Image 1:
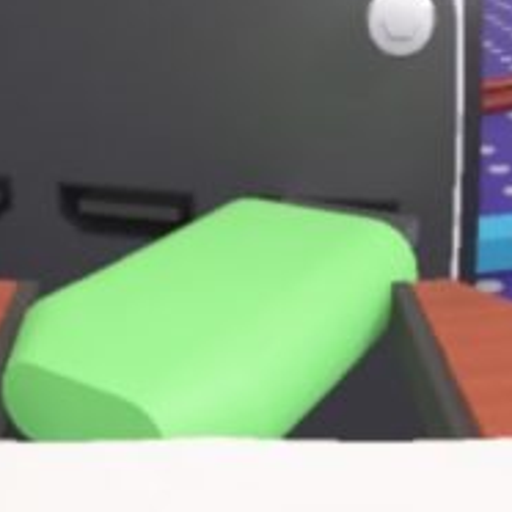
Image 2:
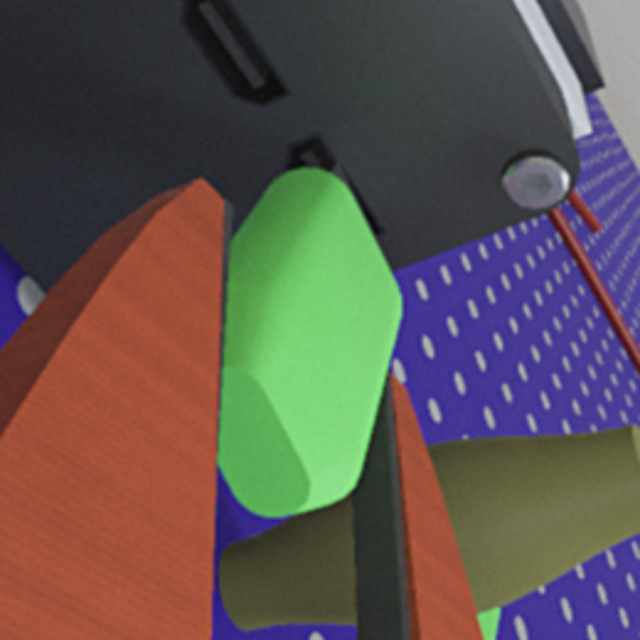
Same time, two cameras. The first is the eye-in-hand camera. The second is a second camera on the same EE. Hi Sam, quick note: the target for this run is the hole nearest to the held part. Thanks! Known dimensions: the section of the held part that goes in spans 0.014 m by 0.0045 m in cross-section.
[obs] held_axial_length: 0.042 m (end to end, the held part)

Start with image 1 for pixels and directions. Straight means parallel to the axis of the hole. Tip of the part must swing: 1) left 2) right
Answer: 1

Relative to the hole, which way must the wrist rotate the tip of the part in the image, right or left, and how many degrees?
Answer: Left, 16 degrees

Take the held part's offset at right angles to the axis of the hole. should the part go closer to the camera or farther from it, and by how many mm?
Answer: farther from the camera, 2 mm

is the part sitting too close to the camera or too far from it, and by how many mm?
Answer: too close to the camera, 2 mm

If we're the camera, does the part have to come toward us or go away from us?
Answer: away from us

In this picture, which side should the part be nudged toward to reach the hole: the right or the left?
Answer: It should be nudged toward the left.

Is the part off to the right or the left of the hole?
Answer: It's off to the right.
